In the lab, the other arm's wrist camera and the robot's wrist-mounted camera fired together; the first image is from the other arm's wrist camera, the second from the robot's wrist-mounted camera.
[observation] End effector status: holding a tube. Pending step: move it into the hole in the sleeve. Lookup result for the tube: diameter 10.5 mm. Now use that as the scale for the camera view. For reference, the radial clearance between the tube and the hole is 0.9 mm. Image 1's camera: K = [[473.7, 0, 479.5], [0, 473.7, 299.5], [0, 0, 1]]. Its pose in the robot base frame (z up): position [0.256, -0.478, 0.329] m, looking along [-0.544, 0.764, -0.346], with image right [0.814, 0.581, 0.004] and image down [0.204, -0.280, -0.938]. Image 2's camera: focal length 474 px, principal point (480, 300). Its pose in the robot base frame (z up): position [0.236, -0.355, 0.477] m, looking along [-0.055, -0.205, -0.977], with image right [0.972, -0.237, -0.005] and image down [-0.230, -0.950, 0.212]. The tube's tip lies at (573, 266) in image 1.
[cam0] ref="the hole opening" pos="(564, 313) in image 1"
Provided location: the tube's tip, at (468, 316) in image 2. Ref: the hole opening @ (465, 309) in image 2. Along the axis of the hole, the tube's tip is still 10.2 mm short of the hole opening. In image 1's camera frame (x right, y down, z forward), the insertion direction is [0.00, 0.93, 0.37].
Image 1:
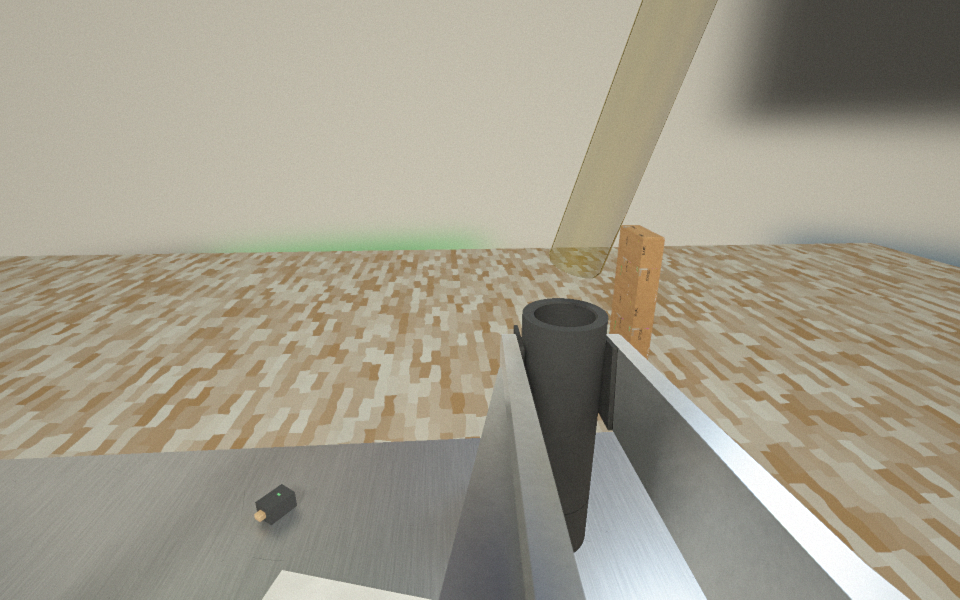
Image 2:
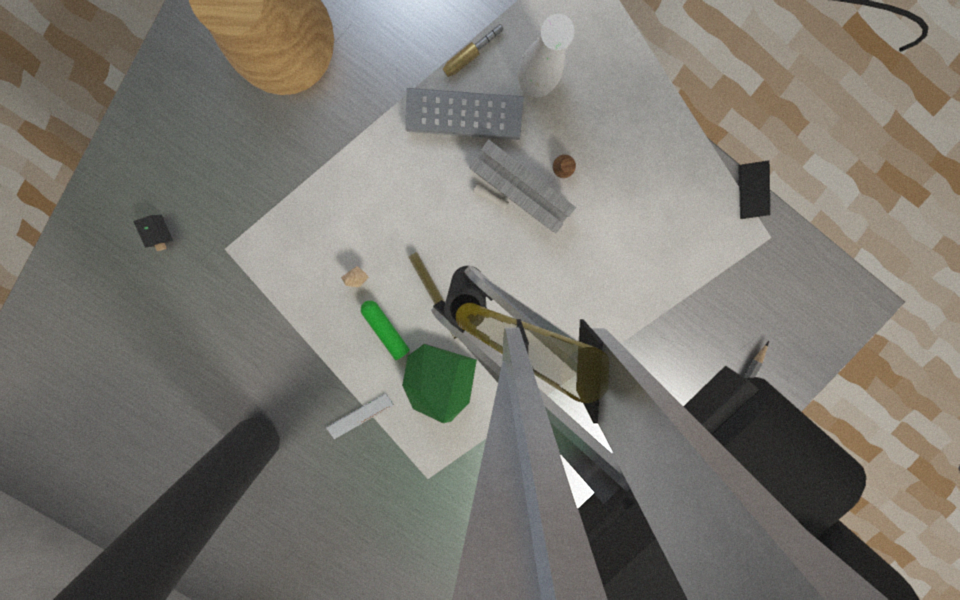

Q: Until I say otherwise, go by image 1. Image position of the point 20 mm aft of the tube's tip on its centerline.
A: (614, 163)

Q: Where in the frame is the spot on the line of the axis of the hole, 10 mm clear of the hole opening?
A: (568, 266)

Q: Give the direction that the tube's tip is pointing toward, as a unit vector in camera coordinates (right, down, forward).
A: [-0.27, 0.86, 0.43]

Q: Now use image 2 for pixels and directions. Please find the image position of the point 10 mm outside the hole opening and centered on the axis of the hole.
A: (465, 315)

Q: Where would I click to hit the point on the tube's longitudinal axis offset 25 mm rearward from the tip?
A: (485, 325)

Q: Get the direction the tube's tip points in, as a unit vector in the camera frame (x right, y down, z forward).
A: [-0.25, -0.08, 0.97]

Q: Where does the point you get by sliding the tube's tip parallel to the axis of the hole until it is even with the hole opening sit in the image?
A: (469, 309)

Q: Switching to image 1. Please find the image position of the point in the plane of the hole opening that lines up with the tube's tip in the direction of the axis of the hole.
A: (569, 315)

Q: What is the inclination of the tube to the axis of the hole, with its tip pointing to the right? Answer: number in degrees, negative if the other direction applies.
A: -16

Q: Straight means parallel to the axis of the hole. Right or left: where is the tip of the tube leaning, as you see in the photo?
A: left

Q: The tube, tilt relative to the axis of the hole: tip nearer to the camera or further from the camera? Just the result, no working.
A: Further

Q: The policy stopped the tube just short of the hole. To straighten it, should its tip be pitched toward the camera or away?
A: Its tip should be pitched toward the camera.

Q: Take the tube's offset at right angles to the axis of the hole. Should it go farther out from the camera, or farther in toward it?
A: Farther out from the camera, 1.0 mm.

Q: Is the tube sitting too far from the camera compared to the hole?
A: No
